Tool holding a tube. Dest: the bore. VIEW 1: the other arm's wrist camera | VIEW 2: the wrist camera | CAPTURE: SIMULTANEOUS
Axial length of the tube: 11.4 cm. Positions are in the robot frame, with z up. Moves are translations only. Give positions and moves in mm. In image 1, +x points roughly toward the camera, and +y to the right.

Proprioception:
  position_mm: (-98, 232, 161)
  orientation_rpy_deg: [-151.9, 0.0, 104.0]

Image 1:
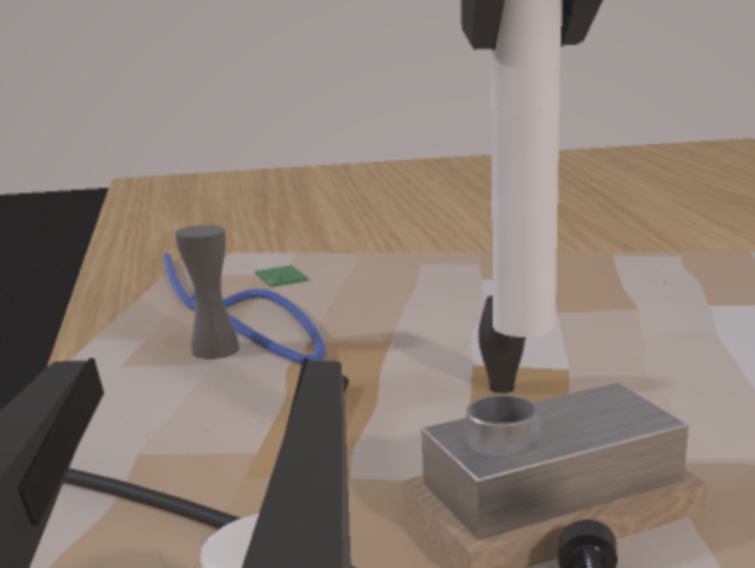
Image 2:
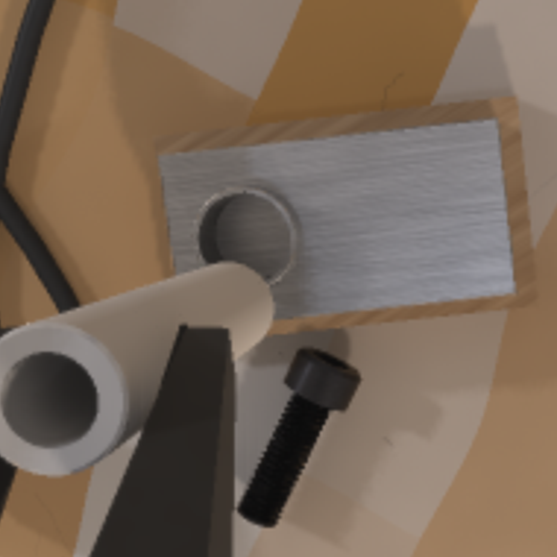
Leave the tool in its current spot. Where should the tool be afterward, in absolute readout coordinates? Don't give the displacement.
(-98, 232, 161)
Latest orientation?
[-151.9, 0.0, 104.0]
